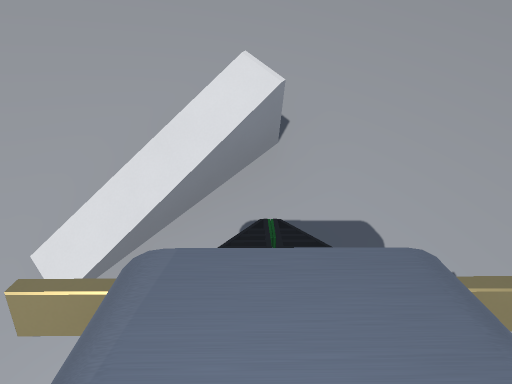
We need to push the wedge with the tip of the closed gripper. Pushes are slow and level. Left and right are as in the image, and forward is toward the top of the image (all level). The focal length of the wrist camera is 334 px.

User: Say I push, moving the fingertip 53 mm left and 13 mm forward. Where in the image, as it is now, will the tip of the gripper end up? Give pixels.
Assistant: (134, 192)

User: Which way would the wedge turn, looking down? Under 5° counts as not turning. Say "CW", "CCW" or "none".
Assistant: CW

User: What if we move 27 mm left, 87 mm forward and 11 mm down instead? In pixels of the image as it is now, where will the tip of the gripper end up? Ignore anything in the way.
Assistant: (214, 84)
